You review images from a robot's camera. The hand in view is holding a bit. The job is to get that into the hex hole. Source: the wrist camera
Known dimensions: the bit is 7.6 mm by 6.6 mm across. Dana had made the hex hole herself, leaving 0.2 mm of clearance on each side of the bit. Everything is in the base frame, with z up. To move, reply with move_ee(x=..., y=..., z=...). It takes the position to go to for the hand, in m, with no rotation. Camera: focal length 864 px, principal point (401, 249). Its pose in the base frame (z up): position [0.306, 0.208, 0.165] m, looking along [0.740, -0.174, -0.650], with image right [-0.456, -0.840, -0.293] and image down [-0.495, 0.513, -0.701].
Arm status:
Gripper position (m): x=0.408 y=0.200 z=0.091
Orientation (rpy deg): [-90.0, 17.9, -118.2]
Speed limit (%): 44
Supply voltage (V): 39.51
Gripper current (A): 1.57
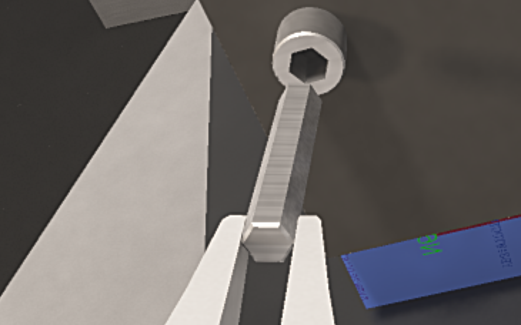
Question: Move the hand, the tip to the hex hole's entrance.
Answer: move_ee(x=0.420, y=0.194, z=0.090)

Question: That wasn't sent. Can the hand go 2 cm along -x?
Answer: move_ee(x=0.388, y=0.200, z=0.091)
